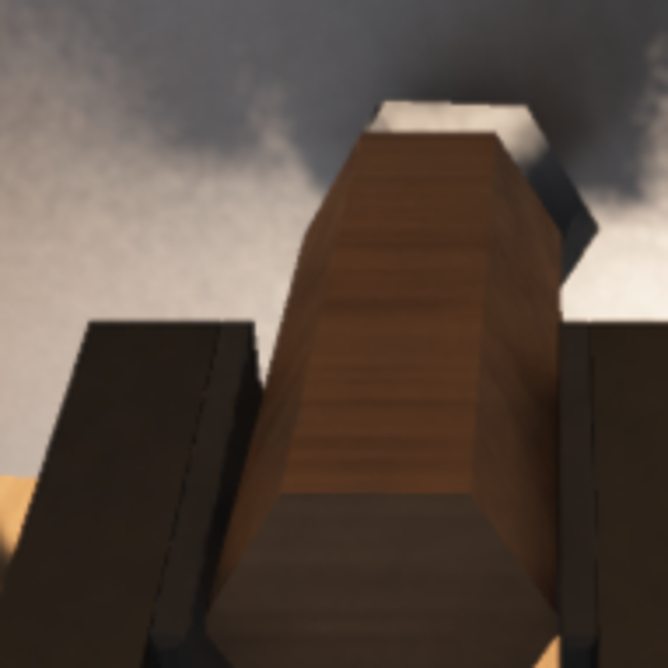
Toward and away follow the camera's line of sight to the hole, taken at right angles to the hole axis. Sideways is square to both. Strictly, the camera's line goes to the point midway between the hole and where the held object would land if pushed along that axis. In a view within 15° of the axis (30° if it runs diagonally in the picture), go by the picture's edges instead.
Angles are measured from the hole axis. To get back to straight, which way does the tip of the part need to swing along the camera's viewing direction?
Toward the camera
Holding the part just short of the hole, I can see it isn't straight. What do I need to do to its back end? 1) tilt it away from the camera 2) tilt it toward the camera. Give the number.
1
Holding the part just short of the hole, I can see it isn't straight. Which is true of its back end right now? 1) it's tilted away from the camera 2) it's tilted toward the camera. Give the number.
2
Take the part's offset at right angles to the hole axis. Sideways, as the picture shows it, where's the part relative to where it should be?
Too far left
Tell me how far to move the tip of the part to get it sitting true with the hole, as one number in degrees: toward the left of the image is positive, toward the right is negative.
-8°
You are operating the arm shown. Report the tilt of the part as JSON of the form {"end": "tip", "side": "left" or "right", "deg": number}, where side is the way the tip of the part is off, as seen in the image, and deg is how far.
{"end": "tip", "side": "left", "deg": 8}
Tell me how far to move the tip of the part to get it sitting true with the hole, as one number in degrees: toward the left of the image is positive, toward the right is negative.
-8°
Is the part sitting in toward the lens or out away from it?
in
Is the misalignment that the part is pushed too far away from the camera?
No
